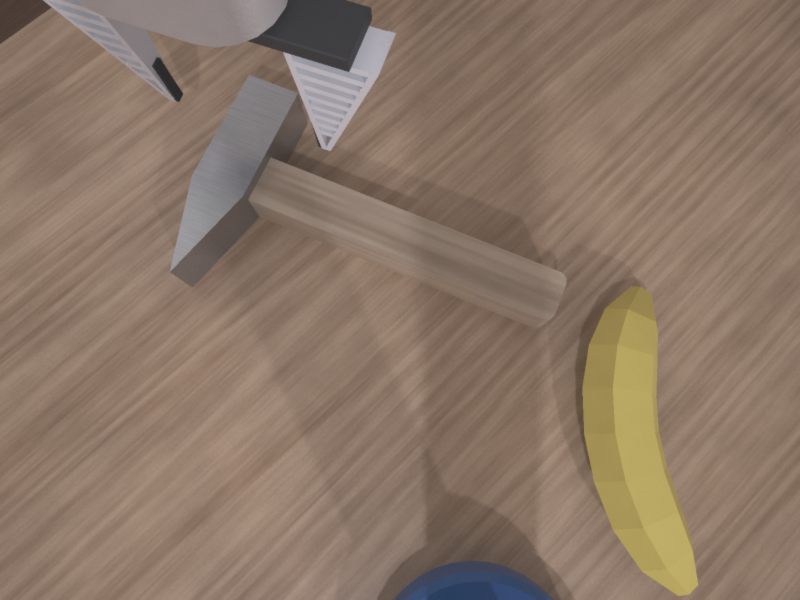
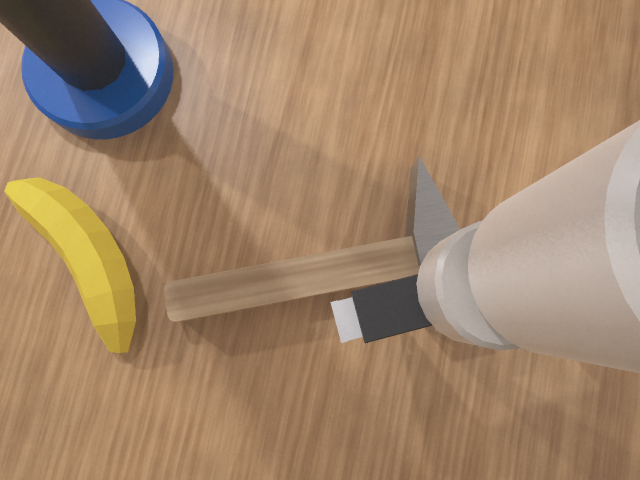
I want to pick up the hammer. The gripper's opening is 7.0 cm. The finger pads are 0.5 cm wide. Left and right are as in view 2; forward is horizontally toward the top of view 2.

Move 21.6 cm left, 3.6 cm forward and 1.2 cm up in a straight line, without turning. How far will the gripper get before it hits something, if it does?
All the way
